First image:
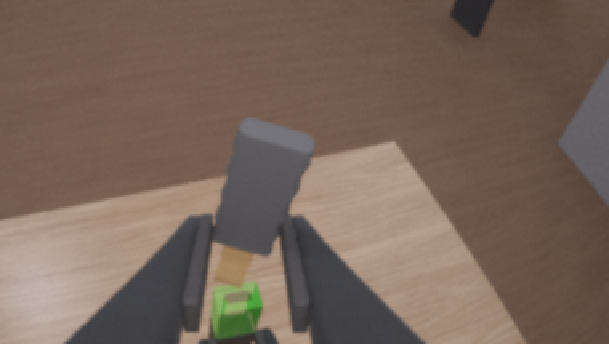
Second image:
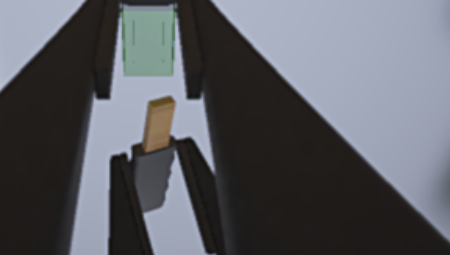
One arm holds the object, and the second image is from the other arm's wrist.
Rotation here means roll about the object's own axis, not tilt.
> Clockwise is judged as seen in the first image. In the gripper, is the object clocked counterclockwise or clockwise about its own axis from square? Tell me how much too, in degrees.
12° clockwise

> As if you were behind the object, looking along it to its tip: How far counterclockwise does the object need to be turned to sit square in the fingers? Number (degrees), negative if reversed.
+12

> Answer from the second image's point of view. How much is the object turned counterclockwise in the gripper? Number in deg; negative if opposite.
+12

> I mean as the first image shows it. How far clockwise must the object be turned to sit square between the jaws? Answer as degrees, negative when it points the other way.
-12
